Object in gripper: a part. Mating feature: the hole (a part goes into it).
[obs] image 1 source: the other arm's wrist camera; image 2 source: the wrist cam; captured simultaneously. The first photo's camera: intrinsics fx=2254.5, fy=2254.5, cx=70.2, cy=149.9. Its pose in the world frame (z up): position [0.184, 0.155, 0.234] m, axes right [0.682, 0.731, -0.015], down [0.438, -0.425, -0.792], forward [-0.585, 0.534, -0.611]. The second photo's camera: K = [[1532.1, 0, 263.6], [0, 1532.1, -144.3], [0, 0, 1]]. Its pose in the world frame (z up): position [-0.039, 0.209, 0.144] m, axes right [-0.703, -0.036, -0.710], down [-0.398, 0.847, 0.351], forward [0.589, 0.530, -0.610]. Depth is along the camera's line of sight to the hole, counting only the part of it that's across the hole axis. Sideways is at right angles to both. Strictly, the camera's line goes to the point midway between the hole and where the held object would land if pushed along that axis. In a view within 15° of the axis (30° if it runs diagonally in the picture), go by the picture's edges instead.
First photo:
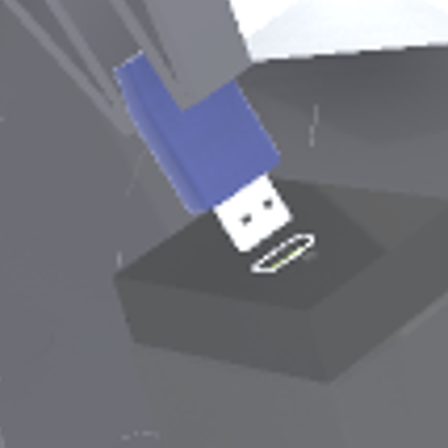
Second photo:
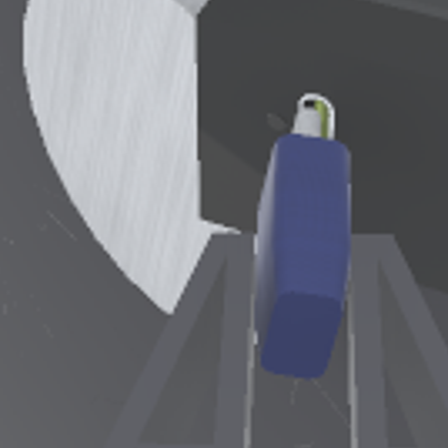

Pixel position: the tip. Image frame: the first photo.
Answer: [266, 235]

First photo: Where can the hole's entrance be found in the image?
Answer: [283, 254]

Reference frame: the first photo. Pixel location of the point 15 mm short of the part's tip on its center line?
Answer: [203, 133]

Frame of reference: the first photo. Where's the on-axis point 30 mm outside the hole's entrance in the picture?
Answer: [219, 36]

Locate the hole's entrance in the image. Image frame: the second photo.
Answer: [315, 130]

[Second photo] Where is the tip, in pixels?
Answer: [303, 137]

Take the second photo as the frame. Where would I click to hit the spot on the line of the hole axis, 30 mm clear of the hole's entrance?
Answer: [200, 330]

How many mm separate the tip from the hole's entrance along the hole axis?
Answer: 4 mm

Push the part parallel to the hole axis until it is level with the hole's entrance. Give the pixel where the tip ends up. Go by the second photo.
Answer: [315, 116]

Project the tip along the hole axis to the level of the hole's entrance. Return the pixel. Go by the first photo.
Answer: [274, 261]

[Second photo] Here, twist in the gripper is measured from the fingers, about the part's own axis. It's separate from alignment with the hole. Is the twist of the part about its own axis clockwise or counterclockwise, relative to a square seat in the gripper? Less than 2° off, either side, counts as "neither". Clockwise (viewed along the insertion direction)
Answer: Clockwise

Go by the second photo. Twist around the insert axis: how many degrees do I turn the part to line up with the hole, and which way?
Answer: 10°, counterclockwise

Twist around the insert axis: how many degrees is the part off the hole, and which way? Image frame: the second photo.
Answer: 10°, clockwise

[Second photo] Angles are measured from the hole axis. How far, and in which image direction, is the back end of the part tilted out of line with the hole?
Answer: 18° to the right

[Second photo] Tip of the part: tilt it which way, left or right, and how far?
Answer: 18° to the right

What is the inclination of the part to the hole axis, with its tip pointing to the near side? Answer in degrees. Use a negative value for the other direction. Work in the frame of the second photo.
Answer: -10

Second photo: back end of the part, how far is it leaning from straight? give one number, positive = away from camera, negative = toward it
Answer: -10°

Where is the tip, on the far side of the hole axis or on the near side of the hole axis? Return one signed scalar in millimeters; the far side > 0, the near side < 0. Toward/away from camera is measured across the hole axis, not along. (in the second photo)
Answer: -2

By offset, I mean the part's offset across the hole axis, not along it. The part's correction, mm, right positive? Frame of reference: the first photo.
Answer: 1 mm
